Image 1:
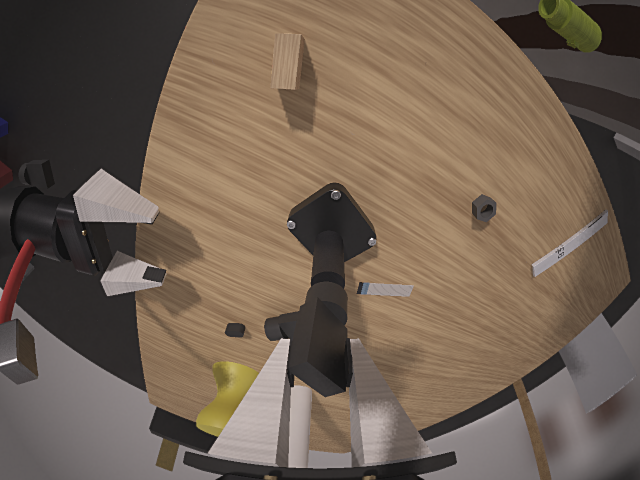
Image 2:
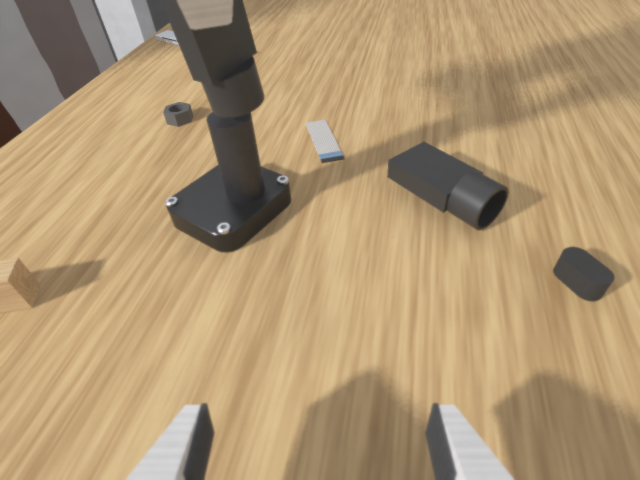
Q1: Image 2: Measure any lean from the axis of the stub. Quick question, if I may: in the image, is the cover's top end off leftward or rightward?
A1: It is off 7° leftward.

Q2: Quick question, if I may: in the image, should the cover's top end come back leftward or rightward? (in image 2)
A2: It should come back 7° rightward.

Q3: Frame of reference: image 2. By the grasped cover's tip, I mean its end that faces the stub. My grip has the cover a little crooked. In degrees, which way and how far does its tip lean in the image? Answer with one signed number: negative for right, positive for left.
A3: -7°

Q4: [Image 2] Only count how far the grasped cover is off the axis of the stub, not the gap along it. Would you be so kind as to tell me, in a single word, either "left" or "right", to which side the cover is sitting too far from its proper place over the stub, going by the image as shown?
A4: right

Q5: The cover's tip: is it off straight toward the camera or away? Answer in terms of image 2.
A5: Away, by 4°.

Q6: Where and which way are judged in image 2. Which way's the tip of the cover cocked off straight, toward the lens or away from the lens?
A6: Away

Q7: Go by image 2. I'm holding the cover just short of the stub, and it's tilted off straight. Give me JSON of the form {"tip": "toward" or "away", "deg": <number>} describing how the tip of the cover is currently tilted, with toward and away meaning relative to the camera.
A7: {"tip": "away", "deg": 4}
